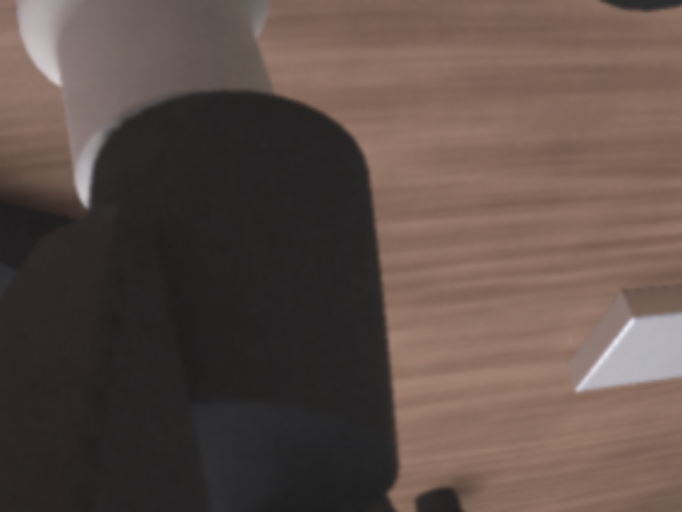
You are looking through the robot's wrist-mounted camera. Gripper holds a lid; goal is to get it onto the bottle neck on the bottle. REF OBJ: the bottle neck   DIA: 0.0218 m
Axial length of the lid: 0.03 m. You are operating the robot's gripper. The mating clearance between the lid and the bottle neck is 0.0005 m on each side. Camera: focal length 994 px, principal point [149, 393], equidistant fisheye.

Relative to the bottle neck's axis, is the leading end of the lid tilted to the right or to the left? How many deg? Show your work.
Leading end at [230, 186]
30 mm back along its center line: [232, 478]
If it were straight, that would be at [303, 473]
The difference has a component of 70.8 px to the left
At about 12.5 px/mm, that's 70.8 / 12.5 = 5.7 mm
Its tail end leans asin(5.7 / 30) = 11° that way, so its leading end points to the right
So: 11° right

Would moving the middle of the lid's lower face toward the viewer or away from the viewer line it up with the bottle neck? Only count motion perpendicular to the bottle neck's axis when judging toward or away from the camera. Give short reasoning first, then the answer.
Leading end at [230, 186], bottle neck at [185, 172]
Gap along the axis ≈ 4.5 mm
Pushed straight on, it lands at [220, 152]
Its miss has a component of 10.0 px toward the viewer
Scale that way ≈ 6.57 px/mm
Offset = 10.0 / 6.57 = 1.5 mm
So: Away

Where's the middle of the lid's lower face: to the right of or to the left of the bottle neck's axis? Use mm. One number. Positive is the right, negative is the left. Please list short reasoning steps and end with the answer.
Leading end at [230, 186], bottle neck at [185, 172]
Gap along the axis ≈ 4.5 mm
Pushed straight on, it lands at [220, 152]
Its miss has a component of 39.0 px to the right
Scale that way ≈ 10.14 px/mm
Offset = 39.0 / 10.14 = 3.8 mm
So: 3.8
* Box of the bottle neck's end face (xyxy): [81, 96, 288, 237]
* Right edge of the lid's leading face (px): [369, 174]
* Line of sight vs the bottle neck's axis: 50°
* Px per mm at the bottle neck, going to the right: 10.1
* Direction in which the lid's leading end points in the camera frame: [0.04, -0.88, 0.47]
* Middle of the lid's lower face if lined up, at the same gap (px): [193, 206]
